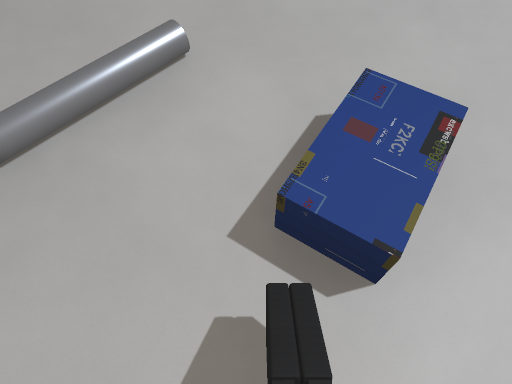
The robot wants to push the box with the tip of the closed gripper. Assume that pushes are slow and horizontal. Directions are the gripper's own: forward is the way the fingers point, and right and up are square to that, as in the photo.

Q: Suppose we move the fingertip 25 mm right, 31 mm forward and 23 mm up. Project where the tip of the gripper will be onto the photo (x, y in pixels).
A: [347, 206]

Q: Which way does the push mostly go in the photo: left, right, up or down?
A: up

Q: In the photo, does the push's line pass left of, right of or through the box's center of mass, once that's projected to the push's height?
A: Through it

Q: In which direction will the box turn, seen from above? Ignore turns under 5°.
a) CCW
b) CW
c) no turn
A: c
